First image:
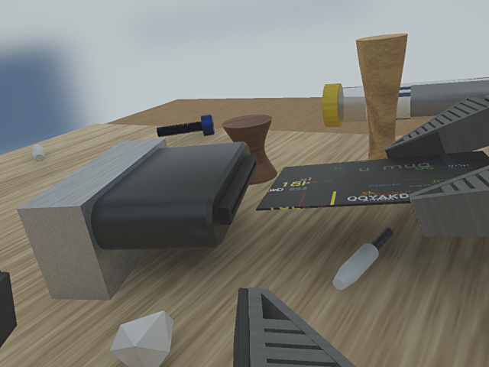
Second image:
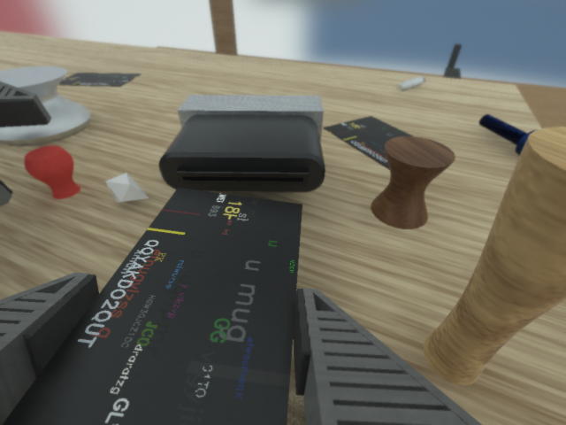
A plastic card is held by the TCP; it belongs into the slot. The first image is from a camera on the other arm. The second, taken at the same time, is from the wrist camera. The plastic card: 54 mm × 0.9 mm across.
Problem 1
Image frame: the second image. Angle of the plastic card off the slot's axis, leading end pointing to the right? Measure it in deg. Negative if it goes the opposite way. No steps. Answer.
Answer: 5
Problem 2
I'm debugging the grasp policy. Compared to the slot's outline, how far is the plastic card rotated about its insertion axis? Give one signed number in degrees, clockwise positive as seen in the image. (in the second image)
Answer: 5°
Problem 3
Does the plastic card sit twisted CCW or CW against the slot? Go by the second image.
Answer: It sits twisted 5° CW.
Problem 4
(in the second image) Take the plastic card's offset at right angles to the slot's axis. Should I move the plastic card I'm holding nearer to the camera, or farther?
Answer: I should move it nearer.
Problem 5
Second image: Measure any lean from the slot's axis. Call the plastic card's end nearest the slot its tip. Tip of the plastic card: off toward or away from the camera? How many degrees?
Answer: Away, 2°
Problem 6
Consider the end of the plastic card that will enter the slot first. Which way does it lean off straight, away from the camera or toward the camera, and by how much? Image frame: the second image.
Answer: Away from the camera, 2°
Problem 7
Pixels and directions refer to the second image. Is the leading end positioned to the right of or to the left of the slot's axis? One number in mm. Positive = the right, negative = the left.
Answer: 0
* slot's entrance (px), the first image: (245,184)
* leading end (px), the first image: (271,185)
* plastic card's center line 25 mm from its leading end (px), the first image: (330,181)
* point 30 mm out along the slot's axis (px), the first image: (315,180)
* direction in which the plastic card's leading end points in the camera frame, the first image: [-0.95, 0.07, 0.32]
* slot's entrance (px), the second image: (242,179)
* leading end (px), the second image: (240,196)
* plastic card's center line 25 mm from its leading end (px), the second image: (224,234)
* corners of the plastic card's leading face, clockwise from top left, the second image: (181,187), (299,203), (299,205), (181,189)
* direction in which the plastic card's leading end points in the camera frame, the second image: [0.10, -0.59, 0.80]
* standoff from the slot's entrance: 11 mm
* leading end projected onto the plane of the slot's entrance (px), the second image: (243,181)
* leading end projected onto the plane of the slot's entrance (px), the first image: (246,187)
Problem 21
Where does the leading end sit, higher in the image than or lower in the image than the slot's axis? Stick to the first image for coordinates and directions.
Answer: lower
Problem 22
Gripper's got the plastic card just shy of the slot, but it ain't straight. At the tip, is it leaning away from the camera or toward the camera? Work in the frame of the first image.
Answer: Away
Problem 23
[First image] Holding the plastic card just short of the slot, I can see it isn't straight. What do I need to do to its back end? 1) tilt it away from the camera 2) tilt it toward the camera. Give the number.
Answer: 1
